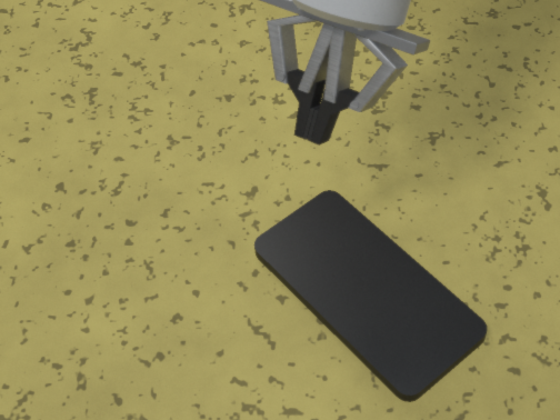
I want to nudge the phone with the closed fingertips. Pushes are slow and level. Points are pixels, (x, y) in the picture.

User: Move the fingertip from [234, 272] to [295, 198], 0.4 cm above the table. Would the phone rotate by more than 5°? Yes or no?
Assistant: Yes
